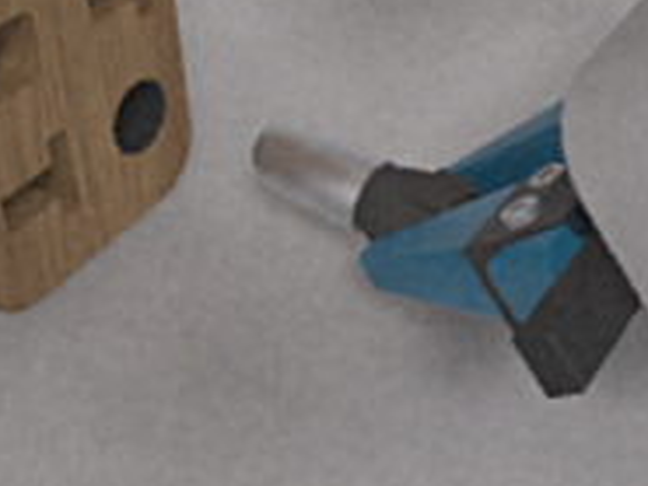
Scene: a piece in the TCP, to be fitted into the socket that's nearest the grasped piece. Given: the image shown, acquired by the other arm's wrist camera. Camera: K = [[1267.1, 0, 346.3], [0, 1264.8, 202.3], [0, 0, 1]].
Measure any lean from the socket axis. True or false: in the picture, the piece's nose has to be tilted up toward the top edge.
False

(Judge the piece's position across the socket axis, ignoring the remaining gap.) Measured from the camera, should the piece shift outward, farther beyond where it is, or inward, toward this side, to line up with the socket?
Inward

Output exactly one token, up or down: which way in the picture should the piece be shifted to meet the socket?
down

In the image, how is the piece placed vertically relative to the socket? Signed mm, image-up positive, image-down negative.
+3 mm

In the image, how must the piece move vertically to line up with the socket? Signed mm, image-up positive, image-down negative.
-3 mm
